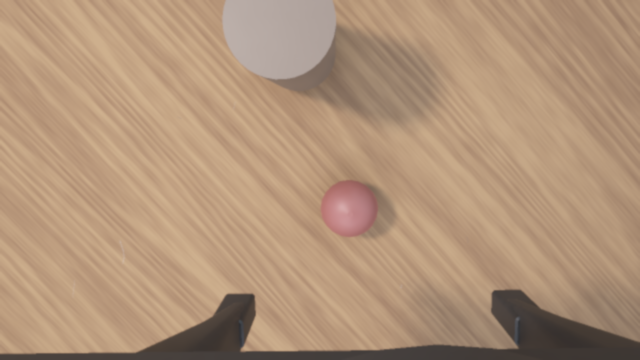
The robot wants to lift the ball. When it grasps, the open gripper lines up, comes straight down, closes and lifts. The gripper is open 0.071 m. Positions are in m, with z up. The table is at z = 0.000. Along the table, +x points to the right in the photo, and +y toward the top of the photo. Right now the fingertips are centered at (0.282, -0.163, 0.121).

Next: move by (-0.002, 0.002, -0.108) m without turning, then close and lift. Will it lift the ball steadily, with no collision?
Yes

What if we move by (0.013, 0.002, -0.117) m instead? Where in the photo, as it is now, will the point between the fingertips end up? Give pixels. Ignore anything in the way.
(378, 214)

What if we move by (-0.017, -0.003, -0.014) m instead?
(319, 294)

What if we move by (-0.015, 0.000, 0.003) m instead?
(321, 307)
